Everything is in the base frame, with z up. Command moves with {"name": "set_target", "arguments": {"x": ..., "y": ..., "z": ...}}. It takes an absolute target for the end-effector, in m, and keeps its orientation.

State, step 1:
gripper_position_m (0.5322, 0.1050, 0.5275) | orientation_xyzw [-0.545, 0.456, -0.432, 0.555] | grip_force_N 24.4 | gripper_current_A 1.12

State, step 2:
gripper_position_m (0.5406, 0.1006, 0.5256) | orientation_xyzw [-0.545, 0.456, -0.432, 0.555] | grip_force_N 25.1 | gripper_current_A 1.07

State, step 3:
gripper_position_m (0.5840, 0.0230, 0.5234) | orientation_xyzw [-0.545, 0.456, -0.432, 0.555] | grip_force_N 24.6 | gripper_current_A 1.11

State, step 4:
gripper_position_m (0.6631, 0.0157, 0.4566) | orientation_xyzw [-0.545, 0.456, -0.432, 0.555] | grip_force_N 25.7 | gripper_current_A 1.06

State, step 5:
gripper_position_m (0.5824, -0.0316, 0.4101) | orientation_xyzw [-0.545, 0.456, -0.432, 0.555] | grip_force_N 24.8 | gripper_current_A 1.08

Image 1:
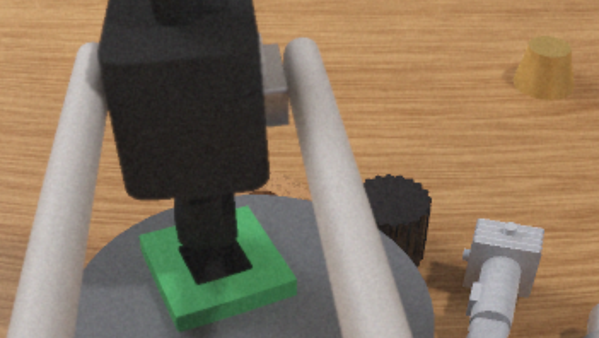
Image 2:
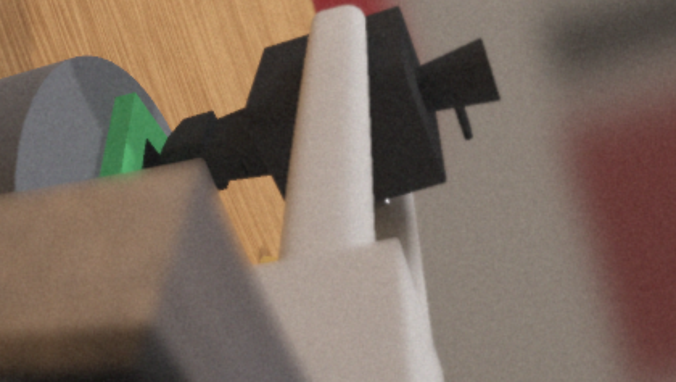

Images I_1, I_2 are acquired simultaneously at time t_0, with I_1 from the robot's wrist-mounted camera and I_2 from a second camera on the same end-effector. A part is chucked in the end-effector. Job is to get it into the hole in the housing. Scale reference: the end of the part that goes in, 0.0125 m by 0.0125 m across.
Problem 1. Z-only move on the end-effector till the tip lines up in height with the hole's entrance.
{"name": "set_target", "arguments": {"x": 0.5824, "y": -0.0316, "z": 0.4076}}
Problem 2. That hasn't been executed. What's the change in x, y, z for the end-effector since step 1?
(0.0502, -0.1366, -0.1174)
